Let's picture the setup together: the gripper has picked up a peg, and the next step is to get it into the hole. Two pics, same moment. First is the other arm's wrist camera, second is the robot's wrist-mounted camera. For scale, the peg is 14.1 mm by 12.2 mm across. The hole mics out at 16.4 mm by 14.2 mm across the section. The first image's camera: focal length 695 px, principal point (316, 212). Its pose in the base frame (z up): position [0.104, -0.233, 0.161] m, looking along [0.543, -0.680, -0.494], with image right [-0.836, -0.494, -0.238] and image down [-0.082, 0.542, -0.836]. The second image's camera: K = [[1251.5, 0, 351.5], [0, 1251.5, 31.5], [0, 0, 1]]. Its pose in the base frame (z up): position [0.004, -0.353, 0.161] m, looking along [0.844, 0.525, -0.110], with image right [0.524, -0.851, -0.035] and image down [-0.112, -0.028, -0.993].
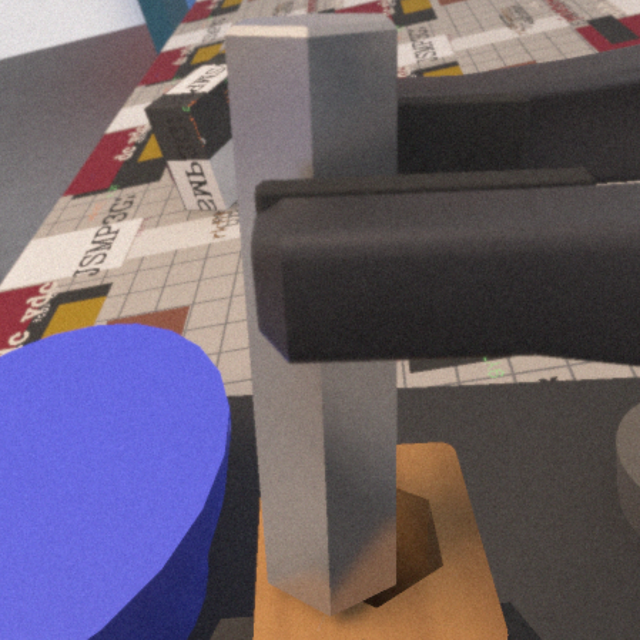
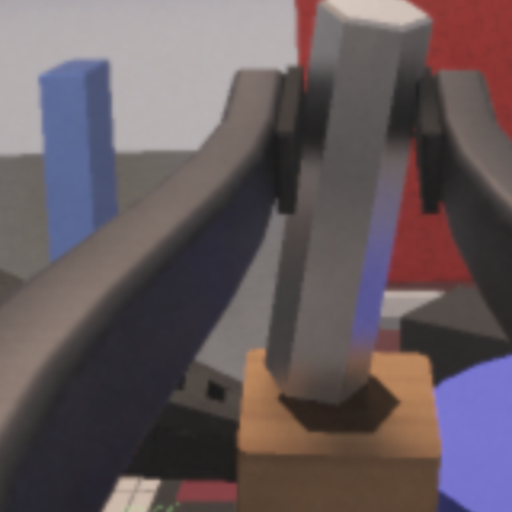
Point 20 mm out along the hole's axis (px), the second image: (347, 263)
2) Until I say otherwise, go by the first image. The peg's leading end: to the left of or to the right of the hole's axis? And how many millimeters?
Left, 3.7 mm
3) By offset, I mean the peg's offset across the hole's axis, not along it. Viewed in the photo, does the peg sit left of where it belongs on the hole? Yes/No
Yes
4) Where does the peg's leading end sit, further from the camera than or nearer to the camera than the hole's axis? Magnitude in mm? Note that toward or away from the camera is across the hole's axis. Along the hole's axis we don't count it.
Nearer, 3.4 mm
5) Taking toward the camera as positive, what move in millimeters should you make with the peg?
-3.4 mm
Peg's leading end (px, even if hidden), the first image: (332, 558)
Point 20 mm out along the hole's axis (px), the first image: (366, 381)
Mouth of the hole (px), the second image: (339, 400)
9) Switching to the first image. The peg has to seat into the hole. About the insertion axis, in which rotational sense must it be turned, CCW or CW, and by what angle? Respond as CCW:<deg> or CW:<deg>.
CCW:4
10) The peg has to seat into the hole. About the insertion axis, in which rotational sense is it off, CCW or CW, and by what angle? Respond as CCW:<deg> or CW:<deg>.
CW:4
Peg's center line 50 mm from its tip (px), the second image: (373, 23)
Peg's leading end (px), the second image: (315, 377)
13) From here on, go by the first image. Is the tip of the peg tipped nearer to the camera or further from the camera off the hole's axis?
Nearer
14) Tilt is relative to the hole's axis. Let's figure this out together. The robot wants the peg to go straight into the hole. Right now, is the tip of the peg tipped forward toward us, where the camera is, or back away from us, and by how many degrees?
Forward toward us, 6 degrees.
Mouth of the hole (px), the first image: (368, 534)
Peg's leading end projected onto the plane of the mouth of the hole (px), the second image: (315, 382)
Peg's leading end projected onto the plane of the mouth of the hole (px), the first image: (333, 563)
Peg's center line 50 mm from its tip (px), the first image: (313, 47)
